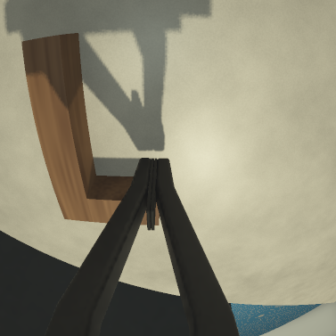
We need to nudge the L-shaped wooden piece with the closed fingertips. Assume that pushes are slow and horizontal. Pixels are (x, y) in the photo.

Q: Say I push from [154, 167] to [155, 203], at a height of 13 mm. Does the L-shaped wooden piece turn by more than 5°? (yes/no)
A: yes
